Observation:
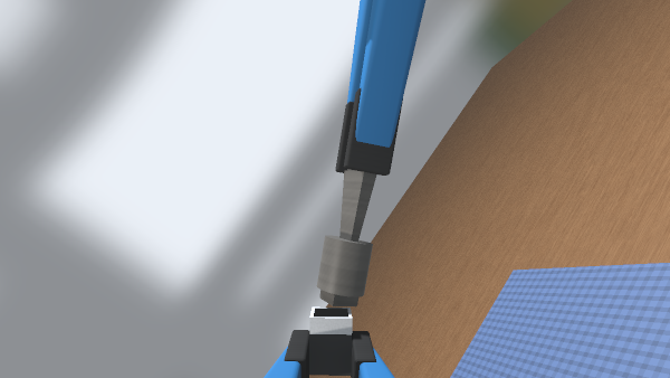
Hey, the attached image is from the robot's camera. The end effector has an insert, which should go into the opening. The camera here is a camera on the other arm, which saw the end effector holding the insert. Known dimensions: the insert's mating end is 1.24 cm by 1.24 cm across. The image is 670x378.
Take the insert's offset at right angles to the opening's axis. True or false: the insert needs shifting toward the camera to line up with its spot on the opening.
True

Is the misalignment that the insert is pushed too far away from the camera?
Yes

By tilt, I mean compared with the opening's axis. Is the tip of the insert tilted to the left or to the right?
The tip is tilted to the left.

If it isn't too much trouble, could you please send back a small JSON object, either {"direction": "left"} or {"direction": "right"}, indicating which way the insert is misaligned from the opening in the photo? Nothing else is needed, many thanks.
{"direction": "right"}

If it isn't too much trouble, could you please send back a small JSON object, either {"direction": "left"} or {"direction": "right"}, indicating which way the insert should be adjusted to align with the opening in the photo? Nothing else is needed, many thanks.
{"direction": "left"}
